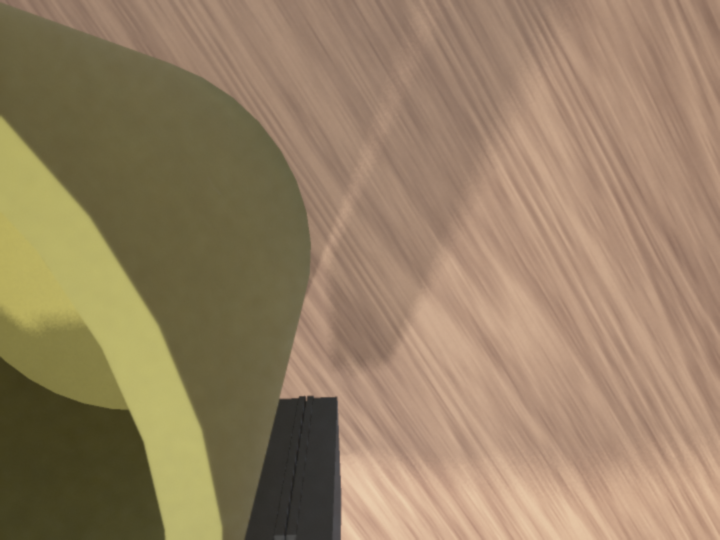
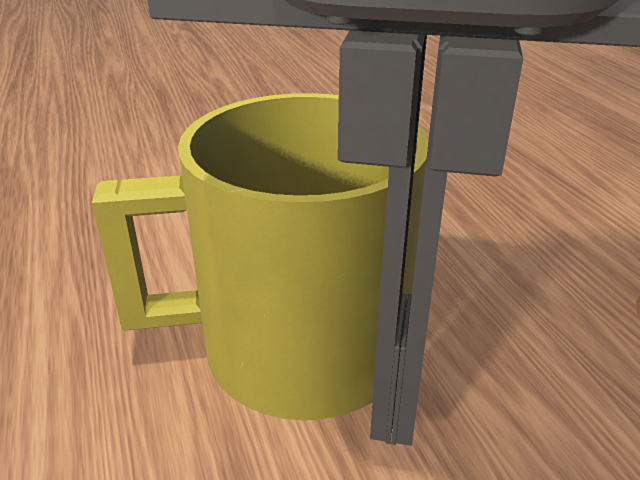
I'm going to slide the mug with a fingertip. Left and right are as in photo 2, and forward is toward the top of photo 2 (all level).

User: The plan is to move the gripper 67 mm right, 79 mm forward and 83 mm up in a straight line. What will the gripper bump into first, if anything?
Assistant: Nothing
